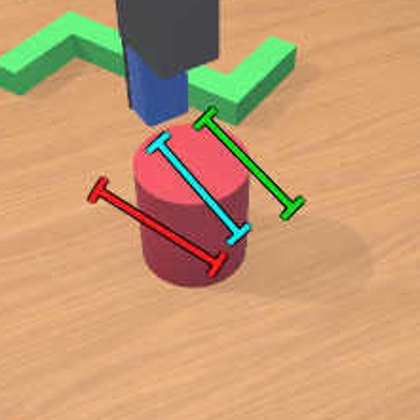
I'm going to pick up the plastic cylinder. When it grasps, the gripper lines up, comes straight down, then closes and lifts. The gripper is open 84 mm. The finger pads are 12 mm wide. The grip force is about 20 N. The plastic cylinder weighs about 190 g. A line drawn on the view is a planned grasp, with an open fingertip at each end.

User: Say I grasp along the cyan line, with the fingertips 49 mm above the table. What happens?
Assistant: It's held firmly, and lifts cleanly.
